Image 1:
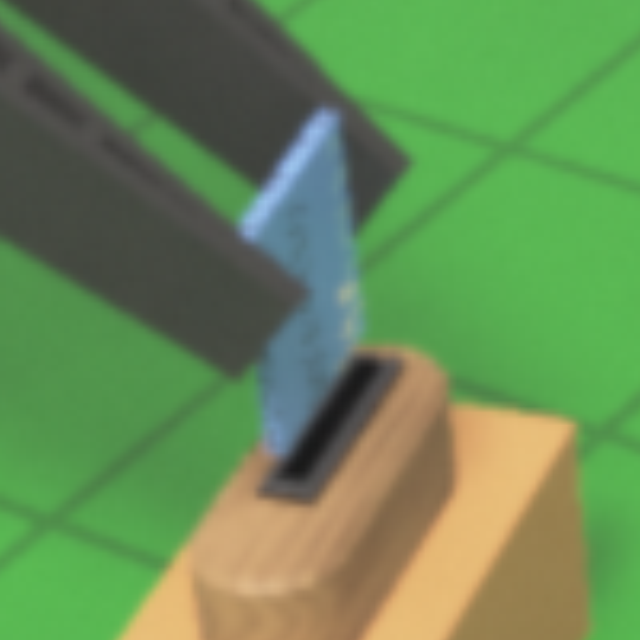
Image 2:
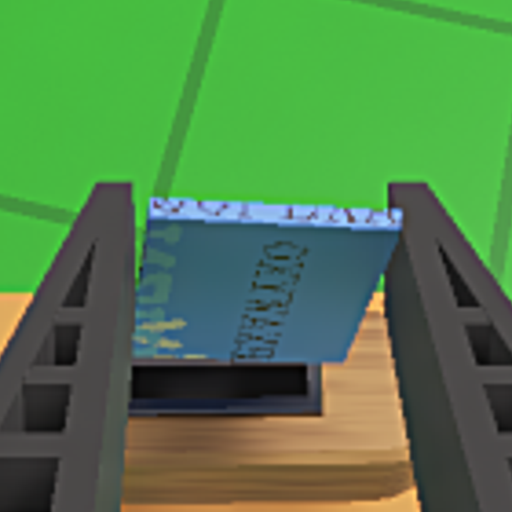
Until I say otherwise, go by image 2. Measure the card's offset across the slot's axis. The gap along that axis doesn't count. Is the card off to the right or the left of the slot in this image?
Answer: The right
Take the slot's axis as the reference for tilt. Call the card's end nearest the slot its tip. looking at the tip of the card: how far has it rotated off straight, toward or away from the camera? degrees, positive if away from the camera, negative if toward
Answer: -2°
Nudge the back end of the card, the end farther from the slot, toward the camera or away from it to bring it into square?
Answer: Toward the camera
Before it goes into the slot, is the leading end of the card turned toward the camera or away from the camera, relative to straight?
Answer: toward
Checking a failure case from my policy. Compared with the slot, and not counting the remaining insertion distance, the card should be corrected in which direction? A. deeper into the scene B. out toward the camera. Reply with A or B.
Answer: B
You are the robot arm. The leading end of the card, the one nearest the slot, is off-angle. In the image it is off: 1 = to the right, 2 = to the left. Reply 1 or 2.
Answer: 2
